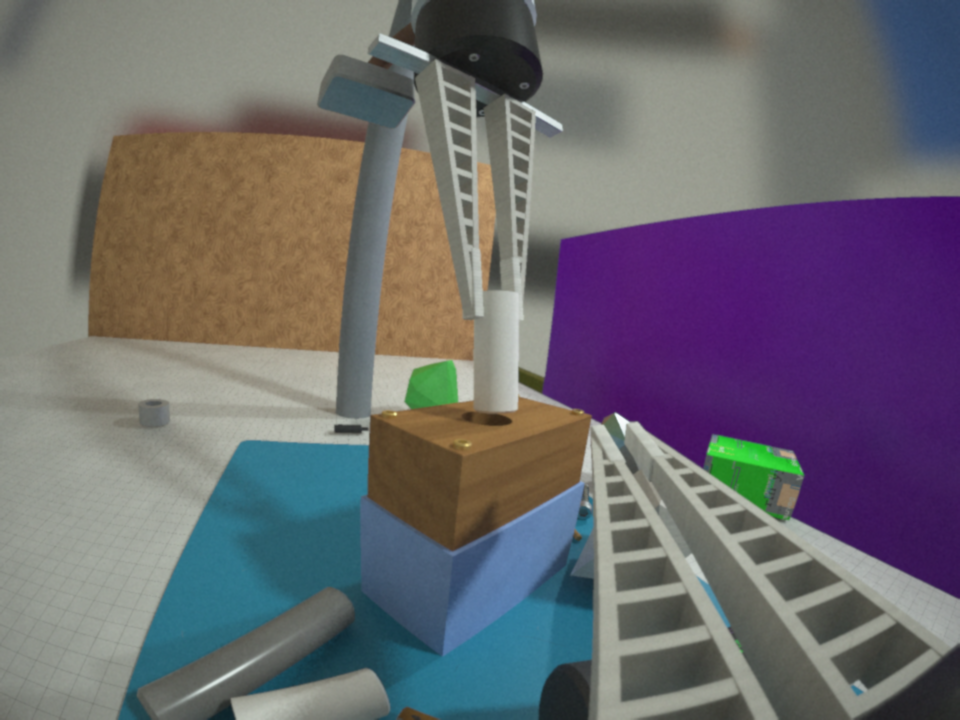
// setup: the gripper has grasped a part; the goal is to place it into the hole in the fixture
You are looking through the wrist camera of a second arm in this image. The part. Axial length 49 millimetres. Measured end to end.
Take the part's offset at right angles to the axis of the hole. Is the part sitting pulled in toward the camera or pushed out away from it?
Pulled in toward the camera, 3.0 mm.
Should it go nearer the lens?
No
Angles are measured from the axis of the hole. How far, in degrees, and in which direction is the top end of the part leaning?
6° to the left
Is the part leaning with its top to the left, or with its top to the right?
Top to the left
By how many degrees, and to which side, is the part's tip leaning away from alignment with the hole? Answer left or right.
6 degrees, right
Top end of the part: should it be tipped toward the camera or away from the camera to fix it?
toward
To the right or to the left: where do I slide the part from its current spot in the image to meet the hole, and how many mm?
To the left, 3.2 mm
